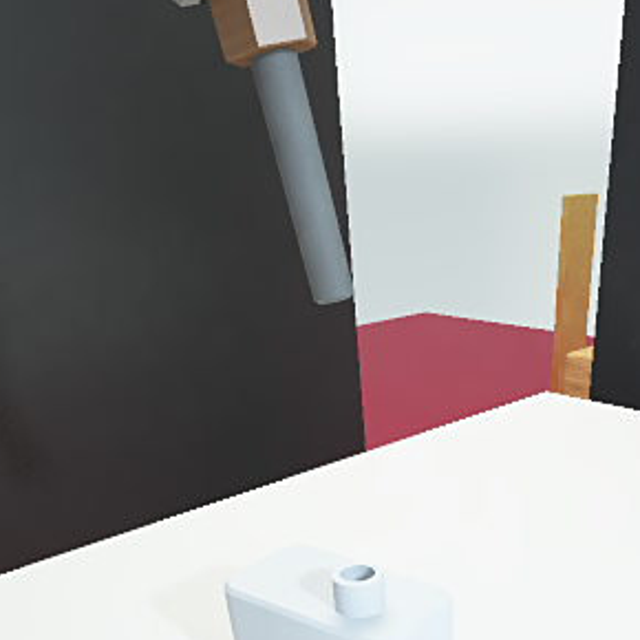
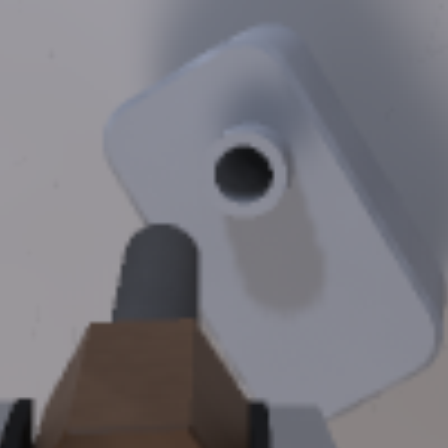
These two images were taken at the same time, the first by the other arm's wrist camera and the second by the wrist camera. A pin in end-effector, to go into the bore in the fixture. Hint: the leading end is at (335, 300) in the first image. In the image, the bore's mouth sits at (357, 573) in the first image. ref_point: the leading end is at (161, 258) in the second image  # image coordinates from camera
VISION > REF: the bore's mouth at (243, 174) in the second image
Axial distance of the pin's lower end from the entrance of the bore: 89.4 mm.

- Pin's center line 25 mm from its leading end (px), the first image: (310, 201)
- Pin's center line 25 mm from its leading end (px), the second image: (156, 312)
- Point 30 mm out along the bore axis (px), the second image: (221, 200)
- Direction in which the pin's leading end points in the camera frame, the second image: [-0.01, -0.22, 0.98]
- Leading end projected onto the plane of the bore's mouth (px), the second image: (243, 165)
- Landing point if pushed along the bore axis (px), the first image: (359, 575)

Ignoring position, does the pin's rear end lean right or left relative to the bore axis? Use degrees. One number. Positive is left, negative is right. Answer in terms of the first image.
10

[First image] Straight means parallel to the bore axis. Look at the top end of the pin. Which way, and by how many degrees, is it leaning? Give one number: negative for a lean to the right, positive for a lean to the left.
+10°

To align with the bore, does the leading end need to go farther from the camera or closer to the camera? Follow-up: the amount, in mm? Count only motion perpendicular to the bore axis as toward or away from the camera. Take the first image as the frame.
2.0 mm farther

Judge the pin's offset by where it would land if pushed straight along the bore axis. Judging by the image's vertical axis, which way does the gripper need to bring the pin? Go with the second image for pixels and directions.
Down

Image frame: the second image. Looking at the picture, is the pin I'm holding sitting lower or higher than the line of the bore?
higher
